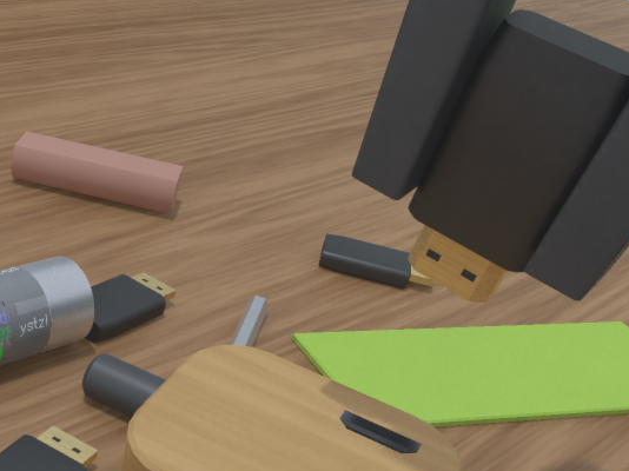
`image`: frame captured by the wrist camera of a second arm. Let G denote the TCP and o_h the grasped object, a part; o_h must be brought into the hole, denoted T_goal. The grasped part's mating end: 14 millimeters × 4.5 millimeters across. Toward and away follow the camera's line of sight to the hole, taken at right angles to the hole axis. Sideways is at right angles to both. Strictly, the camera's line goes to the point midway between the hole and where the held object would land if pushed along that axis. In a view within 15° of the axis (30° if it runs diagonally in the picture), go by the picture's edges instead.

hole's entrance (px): (378, 433)
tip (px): (446, 280)
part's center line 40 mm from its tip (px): (574, 46)
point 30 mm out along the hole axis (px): (435, 294)
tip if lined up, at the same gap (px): (434, 295)
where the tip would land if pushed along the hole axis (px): (389, 417)
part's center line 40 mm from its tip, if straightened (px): (549, 30)
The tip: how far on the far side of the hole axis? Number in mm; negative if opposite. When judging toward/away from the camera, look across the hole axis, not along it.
5.6
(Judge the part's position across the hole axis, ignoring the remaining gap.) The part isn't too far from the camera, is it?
Yes, it is.
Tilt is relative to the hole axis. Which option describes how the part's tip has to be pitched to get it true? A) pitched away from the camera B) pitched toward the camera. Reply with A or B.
B
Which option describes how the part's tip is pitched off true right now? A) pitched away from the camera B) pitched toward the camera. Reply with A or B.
A
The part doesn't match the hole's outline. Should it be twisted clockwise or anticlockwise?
anticlockwise
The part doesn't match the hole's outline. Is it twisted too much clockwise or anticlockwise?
clockwise
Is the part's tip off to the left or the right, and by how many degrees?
The left, 5°
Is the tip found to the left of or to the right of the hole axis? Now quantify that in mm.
right, 0.7 mm
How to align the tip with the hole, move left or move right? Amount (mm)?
left, 0.7 mm
